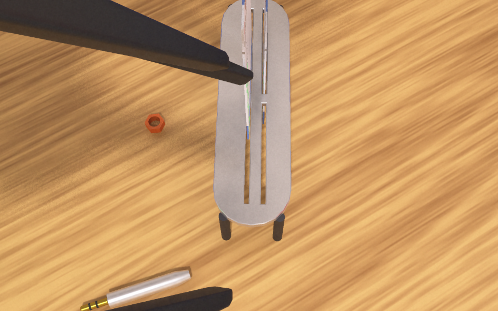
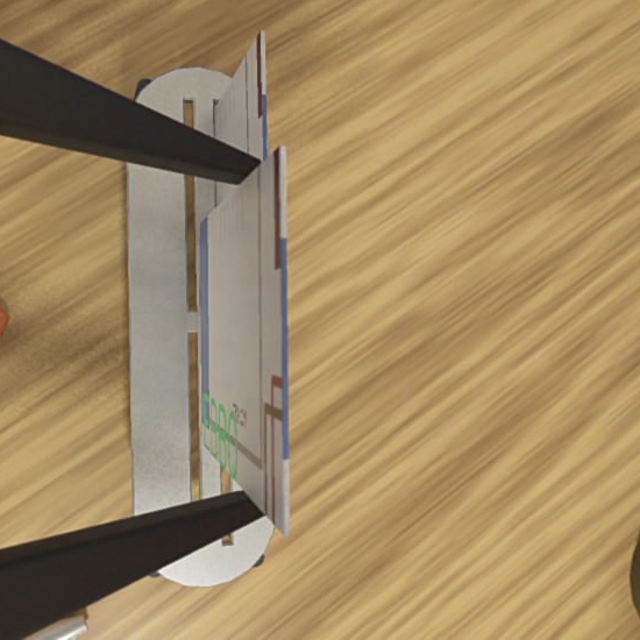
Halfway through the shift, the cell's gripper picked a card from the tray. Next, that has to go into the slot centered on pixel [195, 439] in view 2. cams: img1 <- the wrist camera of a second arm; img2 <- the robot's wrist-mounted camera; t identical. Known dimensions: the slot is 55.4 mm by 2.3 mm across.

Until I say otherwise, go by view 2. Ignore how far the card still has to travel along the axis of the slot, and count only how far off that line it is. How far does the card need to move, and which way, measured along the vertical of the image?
27.5 mm toward the bottom
